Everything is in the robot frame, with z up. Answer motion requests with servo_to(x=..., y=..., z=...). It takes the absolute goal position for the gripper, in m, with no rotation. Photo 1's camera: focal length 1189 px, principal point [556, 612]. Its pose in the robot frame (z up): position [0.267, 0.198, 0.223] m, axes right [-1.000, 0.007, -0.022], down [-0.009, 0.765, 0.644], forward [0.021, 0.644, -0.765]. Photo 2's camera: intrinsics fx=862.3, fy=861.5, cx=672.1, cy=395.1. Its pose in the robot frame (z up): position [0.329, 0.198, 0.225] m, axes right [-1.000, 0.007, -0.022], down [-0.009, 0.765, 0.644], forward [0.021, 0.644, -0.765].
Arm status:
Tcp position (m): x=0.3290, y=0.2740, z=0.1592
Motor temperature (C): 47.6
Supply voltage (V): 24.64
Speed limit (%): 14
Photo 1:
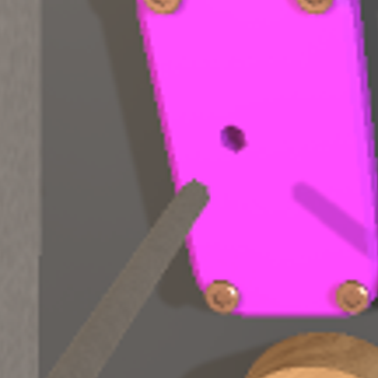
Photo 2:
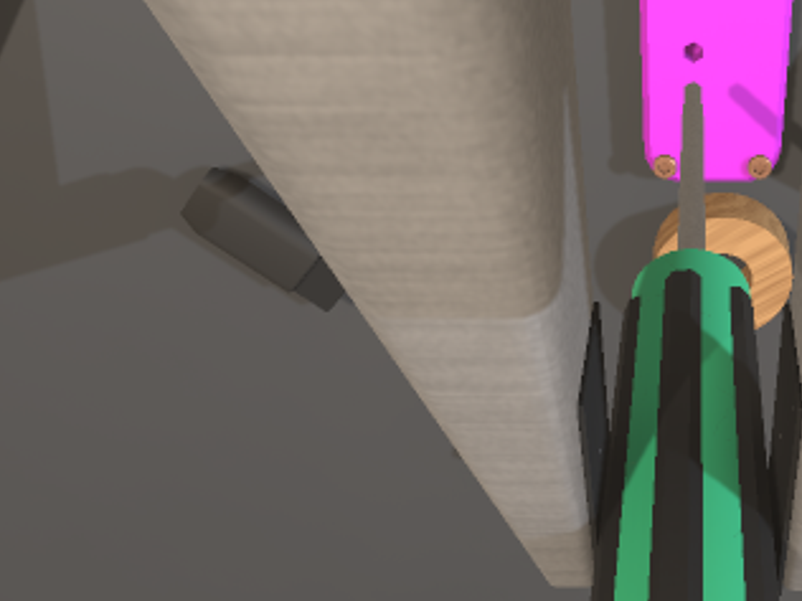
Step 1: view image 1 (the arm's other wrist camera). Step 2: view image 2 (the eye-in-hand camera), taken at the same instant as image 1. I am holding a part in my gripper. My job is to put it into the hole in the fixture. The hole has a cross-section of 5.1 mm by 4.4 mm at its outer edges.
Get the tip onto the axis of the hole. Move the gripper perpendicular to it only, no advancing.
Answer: servo_to(x=0.3290, y=0.2740, z=0.1592)

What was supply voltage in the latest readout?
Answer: 24.64 V

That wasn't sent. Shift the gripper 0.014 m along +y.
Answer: servo_to(x=0.3290, y=0.2880, z=0.1592)
